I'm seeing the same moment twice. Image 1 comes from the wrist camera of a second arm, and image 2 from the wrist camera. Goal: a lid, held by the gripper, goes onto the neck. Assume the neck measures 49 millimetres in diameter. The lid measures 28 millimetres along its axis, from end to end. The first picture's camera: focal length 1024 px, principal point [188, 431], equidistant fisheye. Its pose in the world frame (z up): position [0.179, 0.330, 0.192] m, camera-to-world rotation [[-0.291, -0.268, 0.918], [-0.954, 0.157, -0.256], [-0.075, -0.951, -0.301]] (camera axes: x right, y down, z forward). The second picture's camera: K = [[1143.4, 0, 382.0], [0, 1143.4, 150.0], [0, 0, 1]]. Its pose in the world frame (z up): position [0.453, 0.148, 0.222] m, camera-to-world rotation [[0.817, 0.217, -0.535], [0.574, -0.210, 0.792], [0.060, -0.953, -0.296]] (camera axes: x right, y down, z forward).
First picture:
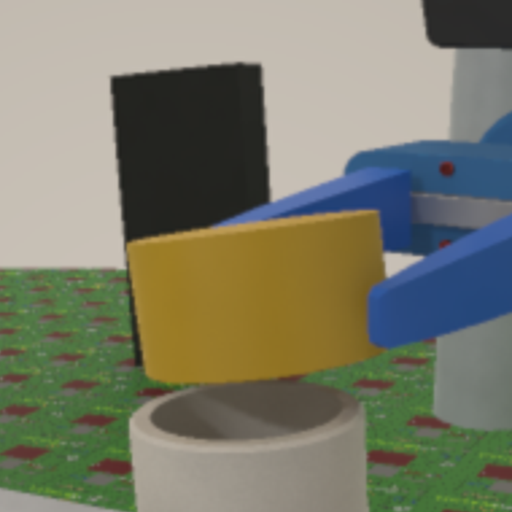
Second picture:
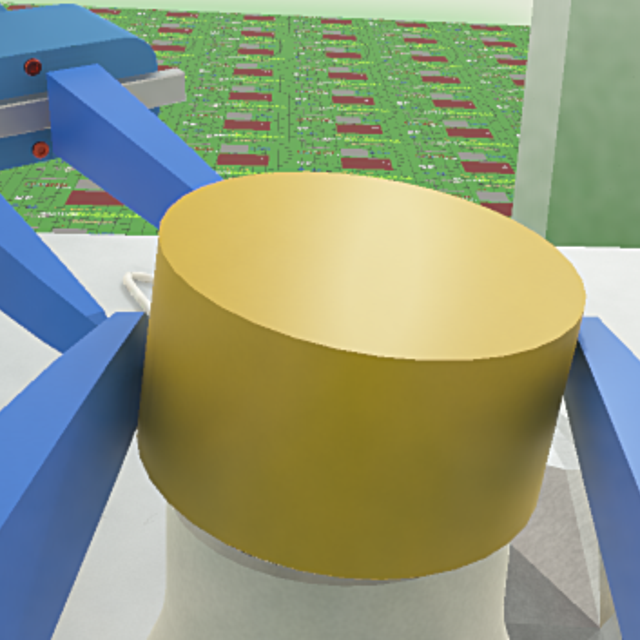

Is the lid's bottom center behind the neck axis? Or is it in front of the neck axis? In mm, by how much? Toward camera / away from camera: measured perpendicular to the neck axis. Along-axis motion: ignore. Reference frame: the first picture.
behind, 7 mm
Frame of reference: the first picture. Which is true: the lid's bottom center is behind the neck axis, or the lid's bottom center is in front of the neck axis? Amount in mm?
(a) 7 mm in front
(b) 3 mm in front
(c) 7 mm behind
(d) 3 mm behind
c
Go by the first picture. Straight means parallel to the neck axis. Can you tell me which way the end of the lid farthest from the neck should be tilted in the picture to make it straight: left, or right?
Right
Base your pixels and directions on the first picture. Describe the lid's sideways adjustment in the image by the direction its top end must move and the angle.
Right, 4°
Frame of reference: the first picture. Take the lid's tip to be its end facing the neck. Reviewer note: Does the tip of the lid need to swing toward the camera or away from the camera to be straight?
The tip needs to swing 5° away from the camera.
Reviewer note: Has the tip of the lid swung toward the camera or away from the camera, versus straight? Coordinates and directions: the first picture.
The tip has swung 5° toward the camera.
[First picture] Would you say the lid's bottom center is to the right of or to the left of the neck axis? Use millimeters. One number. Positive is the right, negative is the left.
6
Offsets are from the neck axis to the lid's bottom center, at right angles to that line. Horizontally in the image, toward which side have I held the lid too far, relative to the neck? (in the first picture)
The right.
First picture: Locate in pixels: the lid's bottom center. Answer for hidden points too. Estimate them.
[269, 356]
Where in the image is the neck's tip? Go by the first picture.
[246, 409]
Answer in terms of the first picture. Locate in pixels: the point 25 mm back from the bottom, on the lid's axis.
[254, 239]
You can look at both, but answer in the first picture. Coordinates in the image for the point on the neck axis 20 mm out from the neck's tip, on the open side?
[240, 314]
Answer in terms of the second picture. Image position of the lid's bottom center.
[340, 443]
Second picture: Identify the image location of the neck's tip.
[342, 465]
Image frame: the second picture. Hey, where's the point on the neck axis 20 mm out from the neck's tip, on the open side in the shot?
[349, 337]
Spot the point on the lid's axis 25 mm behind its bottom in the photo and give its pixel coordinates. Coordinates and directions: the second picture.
[371, 271]
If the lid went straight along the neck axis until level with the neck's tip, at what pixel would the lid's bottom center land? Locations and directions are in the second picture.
[337, 503]
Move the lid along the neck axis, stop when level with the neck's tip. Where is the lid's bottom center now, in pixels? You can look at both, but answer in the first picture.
[272, 398]
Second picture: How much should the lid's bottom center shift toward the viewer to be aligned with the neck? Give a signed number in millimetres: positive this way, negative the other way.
-9
